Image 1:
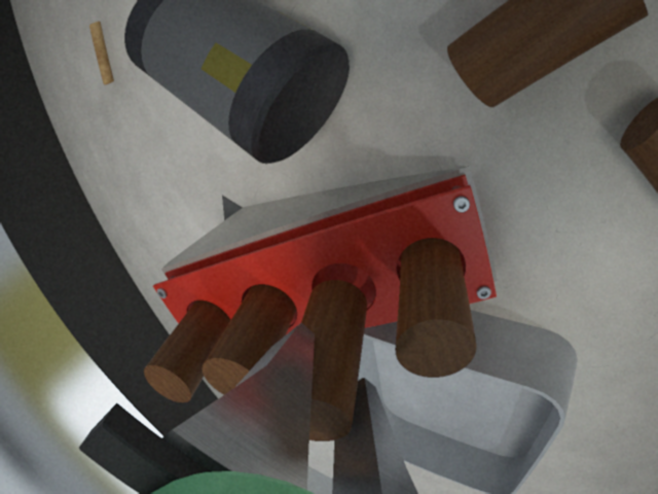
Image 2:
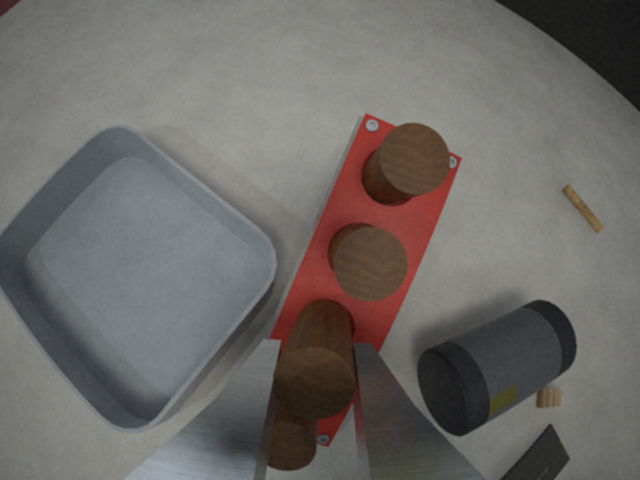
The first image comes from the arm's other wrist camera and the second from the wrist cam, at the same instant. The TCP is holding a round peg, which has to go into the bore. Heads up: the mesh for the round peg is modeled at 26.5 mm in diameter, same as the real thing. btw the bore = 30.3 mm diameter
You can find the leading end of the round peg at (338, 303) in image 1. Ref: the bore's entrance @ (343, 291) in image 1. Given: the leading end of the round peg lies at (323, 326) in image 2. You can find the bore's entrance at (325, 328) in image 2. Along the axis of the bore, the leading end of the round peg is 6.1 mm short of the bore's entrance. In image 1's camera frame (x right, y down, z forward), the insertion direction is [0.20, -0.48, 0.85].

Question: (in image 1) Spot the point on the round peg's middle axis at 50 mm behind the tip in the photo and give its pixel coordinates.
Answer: (318, 391)
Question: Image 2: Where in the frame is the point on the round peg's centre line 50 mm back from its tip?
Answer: (316, 368)
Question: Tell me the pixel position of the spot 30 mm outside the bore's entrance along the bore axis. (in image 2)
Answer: (324, 349)
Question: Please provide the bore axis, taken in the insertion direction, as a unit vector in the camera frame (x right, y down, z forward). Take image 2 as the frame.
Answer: [0.02, -0.05, 1.00]
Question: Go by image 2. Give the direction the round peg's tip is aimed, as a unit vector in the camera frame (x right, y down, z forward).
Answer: [0.05, -0.06, 1.00]
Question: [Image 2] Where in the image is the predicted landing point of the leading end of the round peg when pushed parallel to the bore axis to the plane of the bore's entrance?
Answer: (323, 322)
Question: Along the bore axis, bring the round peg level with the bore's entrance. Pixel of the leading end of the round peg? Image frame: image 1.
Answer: (340, 295)
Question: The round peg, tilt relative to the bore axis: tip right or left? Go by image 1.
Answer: left
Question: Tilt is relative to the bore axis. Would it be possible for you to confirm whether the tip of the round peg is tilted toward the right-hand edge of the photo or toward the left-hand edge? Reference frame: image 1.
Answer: It is tilted toward the left-hand edge.
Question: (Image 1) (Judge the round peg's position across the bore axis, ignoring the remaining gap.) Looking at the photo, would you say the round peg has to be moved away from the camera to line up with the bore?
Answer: No
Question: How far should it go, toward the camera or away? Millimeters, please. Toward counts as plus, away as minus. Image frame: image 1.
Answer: +3.1 mm
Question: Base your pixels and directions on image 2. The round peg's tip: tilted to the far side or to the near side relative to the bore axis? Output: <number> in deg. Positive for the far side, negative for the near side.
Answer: -1
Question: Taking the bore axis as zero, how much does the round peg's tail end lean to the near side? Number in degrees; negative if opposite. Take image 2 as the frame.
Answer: -1
